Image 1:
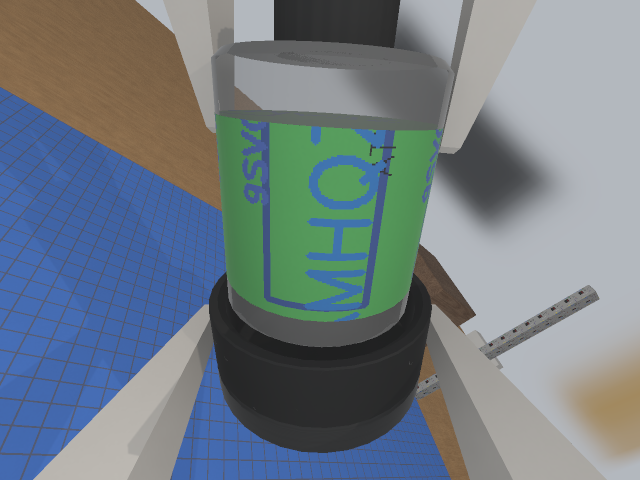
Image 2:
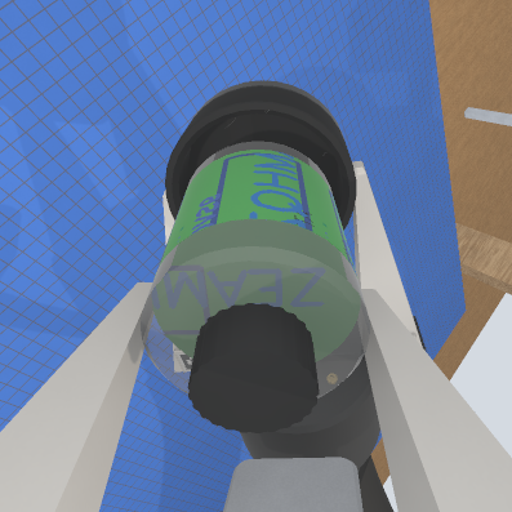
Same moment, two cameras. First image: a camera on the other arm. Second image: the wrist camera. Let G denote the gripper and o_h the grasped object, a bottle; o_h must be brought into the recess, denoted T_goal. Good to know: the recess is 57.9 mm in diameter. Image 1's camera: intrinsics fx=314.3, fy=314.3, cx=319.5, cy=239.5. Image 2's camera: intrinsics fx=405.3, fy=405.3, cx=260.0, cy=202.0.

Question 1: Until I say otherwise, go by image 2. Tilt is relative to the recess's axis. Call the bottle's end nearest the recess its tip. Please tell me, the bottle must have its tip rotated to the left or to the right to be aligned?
To the right.
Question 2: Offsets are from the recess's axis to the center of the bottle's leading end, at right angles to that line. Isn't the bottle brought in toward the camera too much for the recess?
No
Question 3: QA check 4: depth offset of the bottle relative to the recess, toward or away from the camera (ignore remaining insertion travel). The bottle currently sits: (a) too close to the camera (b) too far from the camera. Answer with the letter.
b
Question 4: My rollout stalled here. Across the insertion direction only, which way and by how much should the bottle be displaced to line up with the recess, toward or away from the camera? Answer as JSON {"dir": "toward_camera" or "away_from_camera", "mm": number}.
{"dir": "toward_camera", "mm": 4.1}
